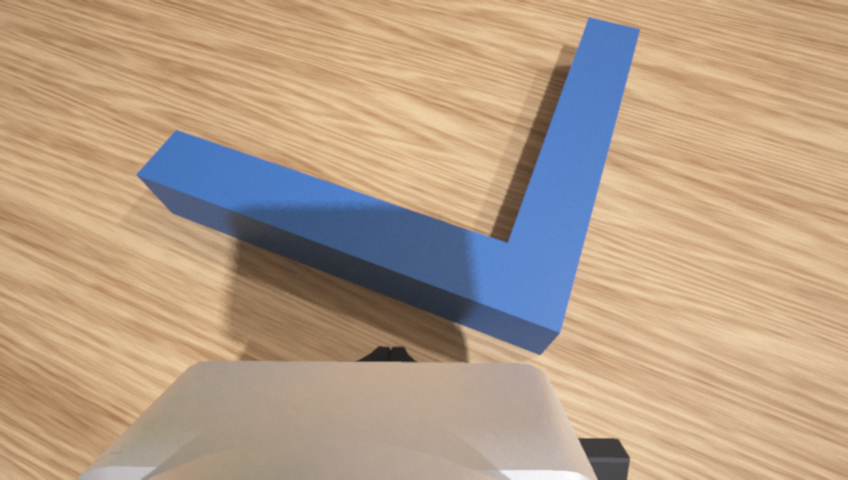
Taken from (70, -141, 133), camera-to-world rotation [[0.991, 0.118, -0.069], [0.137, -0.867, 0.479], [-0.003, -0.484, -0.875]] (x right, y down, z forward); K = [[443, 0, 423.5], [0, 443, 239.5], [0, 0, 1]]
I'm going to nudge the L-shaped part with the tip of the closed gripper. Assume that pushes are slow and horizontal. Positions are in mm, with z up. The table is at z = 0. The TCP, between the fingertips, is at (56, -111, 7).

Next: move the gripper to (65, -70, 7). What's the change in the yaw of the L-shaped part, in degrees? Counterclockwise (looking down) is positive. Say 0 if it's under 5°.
0
